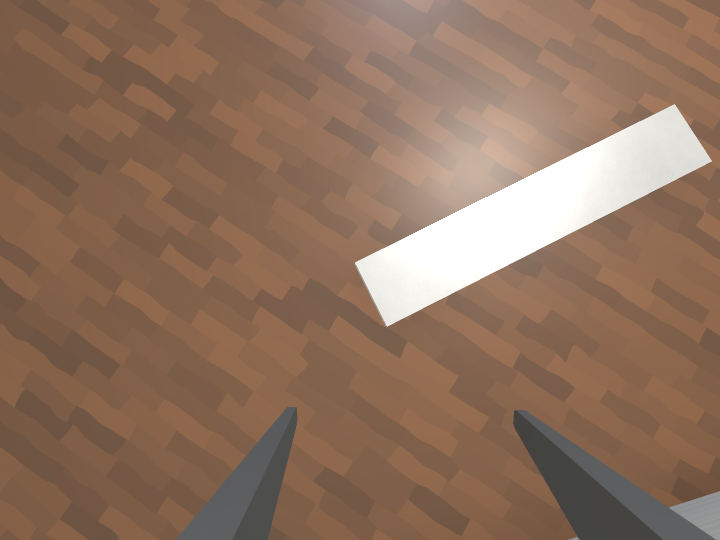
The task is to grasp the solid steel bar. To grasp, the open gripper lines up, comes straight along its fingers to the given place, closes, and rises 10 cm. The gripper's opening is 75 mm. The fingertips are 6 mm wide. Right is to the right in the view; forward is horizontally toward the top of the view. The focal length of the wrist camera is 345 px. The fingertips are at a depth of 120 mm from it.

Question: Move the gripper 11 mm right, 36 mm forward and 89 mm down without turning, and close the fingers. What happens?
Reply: It slips out as the fingers close.

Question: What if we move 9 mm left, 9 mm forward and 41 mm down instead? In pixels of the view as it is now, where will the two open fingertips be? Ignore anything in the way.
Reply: [294, 369] and [454, 371]

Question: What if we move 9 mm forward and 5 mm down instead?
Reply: [299, 384] and [505, 387]

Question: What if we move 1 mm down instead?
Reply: [297, 412] and [511, 415]

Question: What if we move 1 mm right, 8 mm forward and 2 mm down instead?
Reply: [300, 388] and [512, 391]

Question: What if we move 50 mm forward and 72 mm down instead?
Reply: [321, 285] and [452, 286]

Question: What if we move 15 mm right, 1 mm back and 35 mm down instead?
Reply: [344, 392] and [512, 395]

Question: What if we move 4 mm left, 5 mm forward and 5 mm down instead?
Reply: [289, 396] and [496, 398]
